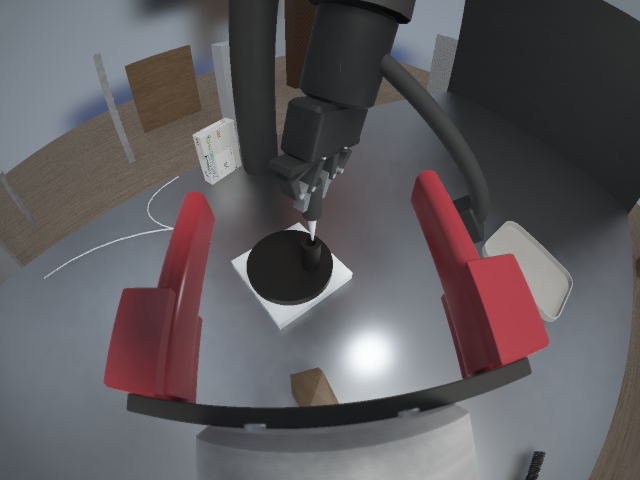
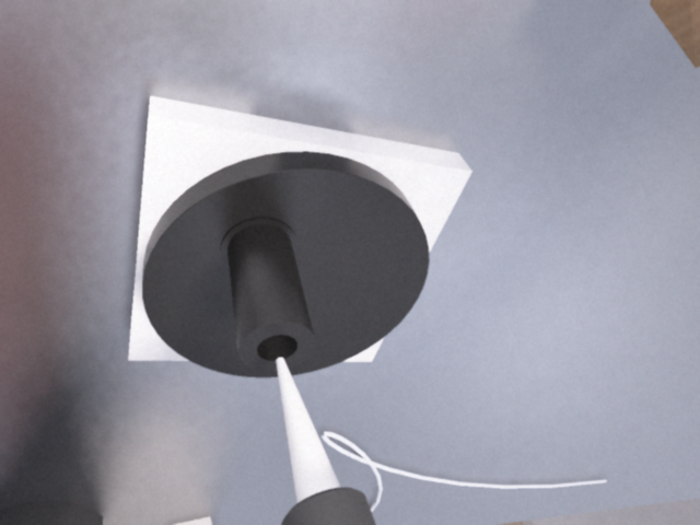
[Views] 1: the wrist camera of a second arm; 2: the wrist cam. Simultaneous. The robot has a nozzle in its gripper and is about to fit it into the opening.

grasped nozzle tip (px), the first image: [312, 239]
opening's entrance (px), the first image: [310, 242]
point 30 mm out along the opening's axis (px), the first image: [310, 222]
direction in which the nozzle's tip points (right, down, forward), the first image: [0.00, 0.59, 0.81]
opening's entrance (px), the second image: [277, 348]
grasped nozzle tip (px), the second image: [279, 360]
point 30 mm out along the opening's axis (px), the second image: [295, 451]
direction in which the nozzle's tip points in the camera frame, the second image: [-0.32, -0.63, 0.71]
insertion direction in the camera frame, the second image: [-0.24, -0.67, 0.71]
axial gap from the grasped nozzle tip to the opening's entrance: 5.7 mm
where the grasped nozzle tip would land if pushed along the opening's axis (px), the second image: [276, 342]
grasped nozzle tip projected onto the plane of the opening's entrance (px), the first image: [312, 243]
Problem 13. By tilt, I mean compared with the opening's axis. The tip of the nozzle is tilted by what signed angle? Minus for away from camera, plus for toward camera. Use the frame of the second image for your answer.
-1.8°
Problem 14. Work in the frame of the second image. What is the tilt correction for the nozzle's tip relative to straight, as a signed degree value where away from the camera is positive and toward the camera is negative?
-1.8°
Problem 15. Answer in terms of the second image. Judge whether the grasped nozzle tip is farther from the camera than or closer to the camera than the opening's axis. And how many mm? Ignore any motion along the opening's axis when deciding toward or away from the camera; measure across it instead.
closer, 2.3 mm
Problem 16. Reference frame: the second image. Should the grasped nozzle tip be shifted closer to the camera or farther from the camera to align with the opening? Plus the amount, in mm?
farther, 2.3 mm
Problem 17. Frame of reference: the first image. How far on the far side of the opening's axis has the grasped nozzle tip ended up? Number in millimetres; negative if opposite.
-1.3
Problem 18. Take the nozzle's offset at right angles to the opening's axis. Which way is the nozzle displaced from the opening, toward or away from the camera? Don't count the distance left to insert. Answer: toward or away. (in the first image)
toward
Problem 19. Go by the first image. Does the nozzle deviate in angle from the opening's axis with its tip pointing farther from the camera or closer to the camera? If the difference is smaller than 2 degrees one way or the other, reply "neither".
farther
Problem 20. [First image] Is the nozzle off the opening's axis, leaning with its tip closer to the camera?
no
